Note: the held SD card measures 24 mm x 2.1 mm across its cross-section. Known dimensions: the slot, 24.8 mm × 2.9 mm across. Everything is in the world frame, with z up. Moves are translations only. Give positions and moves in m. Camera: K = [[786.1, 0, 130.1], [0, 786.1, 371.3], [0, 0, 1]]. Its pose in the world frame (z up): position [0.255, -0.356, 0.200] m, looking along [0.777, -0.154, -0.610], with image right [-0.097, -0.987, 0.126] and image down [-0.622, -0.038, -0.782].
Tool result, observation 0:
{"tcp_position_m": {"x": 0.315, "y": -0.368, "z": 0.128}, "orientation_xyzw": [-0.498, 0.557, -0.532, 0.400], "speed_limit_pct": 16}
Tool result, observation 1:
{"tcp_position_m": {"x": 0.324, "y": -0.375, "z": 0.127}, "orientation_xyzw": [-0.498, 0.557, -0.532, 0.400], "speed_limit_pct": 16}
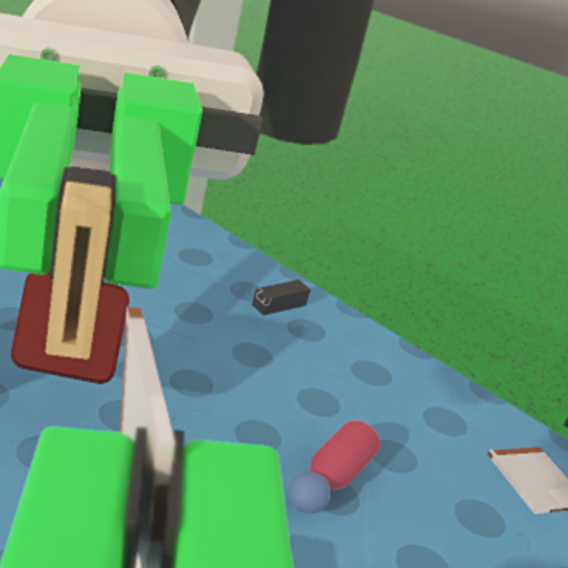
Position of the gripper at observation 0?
{"x": 0.315, "y": -0.368, "z": 0.128}
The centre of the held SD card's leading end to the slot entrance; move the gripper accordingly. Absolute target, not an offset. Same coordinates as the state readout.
{"x": 0.354, "y": -0.368, "z": 0.123}
